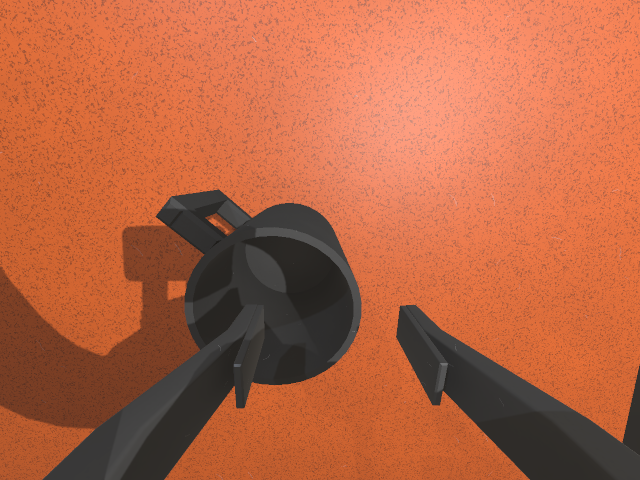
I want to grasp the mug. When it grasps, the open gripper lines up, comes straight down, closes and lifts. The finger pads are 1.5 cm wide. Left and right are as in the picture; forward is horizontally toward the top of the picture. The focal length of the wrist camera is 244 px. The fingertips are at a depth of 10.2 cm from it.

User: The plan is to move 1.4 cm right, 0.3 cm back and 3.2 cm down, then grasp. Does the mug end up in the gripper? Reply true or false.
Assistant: true
